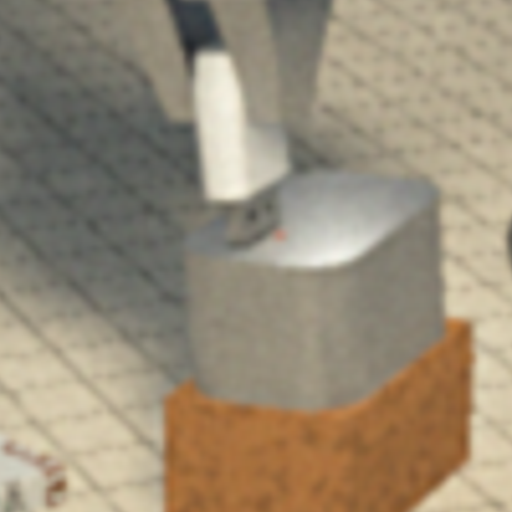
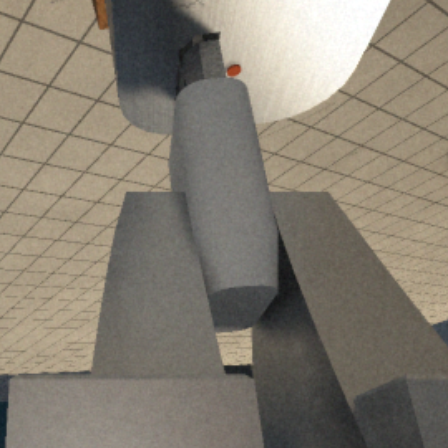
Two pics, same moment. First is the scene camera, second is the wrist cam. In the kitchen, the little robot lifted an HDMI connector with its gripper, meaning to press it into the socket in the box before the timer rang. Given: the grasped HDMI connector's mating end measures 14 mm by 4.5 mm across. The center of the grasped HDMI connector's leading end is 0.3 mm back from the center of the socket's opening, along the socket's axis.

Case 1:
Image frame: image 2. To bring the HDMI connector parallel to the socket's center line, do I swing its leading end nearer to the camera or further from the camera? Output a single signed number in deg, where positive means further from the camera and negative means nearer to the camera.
-1

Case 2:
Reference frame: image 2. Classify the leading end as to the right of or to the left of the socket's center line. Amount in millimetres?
Left, 0.1 mm

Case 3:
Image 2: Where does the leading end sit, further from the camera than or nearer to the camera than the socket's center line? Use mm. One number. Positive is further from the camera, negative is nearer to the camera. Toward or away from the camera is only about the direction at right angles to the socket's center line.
+0.3

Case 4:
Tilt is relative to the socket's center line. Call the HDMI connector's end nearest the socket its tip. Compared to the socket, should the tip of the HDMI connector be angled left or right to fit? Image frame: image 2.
Left.

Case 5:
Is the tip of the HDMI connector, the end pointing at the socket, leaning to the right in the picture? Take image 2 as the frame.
Yes
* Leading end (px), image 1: [252, 233]
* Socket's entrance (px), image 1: [253, 234]
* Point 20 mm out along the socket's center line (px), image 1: [245, 127]
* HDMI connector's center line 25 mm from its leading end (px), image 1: [237, 98]
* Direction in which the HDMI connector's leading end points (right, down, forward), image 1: [0.10, 0.93, 0.37]
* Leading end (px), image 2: [195, 78]
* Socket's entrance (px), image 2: [195, 75]
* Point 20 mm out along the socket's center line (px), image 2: [221, 196]
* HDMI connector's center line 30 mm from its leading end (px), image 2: [226, 271]
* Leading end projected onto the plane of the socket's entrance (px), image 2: [195, 76]
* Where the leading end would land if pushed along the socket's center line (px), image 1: [252, 235]
